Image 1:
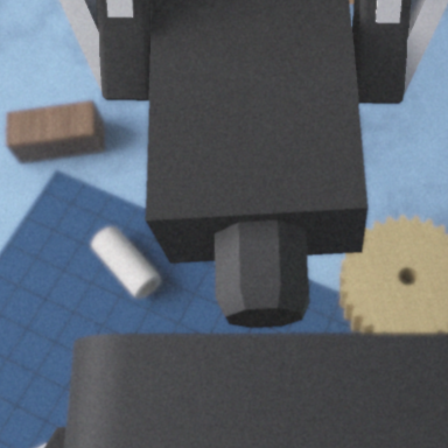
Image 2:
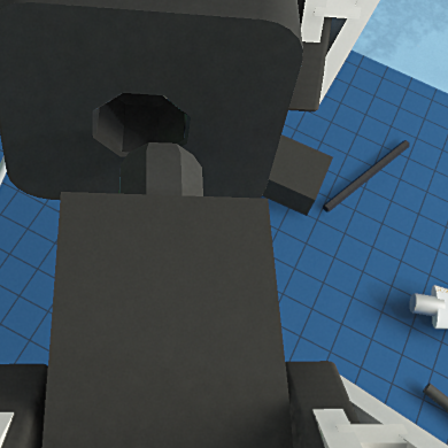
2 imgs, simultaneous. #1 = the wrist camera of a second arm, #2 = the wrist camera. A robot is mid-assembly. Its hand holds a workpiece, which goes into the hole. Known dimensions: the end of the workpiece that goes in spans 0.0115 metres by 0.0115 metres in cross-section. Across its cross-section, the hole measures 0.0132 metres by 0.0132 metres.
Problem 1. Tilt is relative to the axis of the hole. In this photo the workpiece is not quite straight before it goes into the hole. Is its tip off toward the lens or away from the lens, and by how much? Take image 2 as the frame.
Toward the lens, 4°
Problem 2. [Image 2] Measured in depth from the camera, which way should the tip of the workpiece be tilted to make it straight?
Away from the camera
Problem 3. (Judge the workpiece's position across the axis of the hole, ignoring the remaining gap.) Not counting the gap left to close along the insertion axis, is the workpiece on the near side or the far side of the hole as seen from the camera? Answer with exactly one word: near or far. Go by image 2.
far
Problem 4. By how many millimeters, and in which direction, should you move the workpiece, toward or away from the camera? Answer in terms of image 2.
0.9 mm toward the camera
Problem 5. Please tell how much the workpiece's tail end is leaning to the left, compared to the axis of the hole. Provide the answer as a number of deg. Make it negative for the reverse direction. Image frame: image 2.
-3
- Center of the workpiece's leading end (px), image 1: (264, 318)
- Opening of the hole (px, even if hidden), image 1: (289, 363)
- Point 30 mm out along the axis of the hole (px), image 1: (289, 133)
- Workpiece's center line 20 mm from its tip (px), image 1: (259, 172)
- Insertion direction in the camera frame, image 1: [0.00, 0.95, -0.32]
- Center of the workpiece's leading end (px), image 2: (159, 161)
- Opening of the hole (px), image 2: (140, 127)
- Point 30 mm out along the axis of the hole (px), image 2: (129, 309)
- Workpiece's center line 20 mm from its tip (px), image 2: (161, 288)
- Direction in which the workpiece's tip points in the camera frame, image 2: [-0.03, -0.84, 0.55]
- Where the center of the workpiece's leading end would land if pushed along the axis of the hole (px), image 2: (161, 132)
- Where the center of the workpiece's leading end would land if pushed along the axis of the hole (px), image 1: (263, 364)
